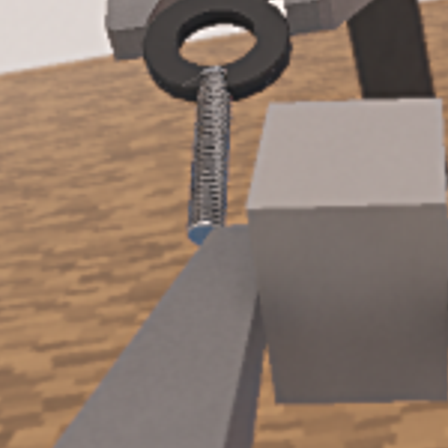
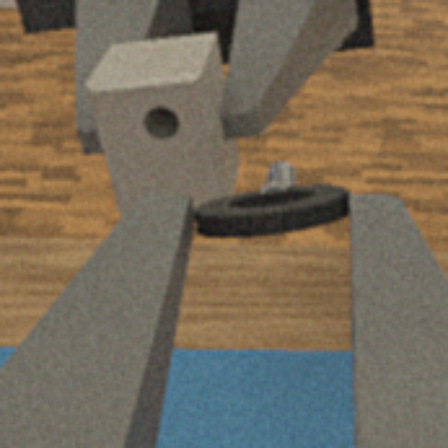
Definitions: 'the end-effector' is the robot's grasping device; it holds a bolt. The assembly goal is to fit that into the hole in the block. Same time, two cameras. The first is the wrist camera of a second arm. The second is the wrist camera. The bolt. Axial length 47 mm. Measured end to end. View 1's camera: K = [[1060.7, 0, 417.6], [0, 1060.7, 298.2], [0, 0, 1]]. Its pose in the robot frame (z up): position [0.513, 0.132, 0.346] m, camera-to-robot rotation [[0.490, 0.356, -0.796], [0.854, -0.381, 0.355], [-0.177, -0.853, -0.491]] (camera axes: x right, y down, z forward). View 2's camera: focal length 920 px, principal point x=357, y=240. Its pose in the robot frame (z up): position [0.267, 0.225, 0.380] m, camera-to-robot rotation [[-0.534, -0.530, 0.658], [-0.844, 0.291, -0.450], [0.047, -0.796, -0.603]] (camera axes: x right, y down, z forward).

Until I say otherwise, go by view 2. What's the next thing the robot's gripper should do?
Tilt the bolt's back end 4° to the right and 17° further from the camera, pivoting on its tip. Shift the bolt 0.022 m to the left and 0.003 m nearer to the camera. Then push it straight in.
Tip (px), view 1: x=205, y=236
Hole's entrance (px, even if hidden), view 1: x=347, y=156
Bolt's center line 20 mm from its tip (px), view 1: x=212, y=123
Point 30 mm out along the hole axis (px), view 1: x=356, y=49
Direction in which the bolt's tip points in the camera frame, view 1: [0.06, 0.82, -0.57]
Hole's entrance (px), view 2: x=161, y=123
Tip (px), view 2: x=281, y=174
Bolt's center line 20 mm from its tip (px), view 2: x=277, y=191
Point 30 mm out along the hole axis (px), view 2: x=129, y=201
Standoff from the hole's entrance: 0.001 m
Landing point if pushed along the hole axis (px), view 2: x=282, y=172
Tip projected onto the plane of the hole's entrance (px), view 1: x=204, y=239
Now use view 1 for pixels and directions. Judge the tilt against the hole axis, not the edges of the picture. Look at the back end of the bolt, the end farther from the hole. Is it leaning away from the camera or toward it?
Toward it
